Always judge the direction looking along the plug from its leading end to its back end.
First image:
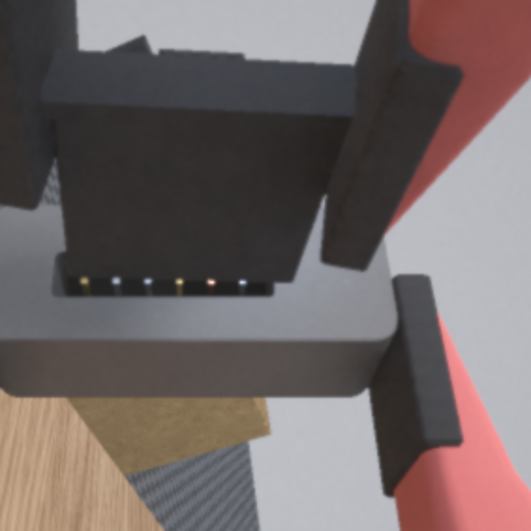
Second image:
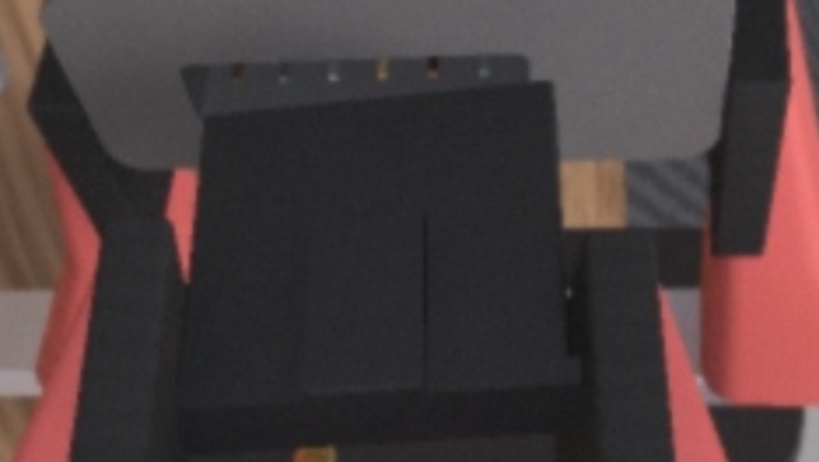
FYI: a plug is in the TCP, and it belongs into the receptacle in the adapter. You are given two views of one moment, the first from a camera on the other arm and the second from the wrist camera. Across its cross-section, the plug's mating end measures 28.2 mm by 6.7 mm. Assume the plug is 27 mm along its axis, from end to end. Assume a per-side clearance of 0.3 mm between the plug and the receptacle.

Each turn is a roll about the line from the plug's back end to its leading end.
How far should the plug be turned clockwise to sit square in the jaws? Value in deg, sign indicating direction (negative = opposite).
-11
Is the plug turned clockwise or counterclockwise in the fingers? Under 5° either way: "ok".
Clockwise
